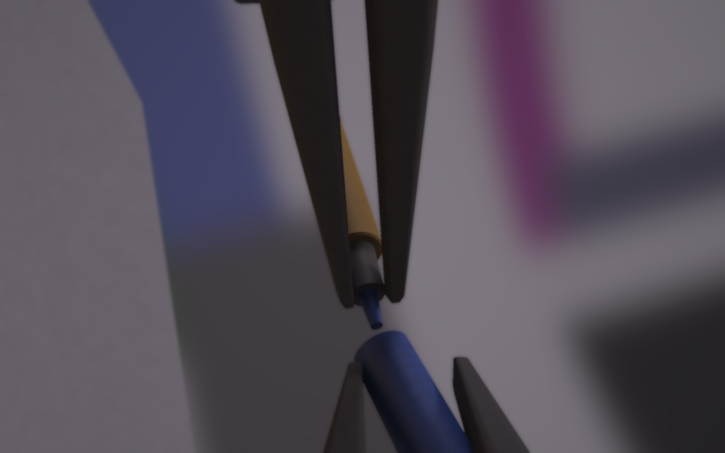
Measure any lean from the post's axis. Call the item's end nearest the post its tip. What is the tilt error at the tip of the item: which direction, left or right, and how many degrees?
Left, 11°
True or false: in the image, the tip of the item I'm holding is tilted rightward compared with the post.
False
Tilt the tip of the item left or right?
Right
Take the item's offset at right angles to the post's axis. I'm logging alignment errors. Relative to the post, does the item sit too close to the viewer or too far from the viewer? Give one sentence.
It sits too far from the viewer.
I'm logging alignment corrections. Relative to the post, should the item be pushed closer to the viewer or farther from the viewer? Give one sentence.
It should be pushed closer to the viewer.
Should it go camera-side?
Yes.
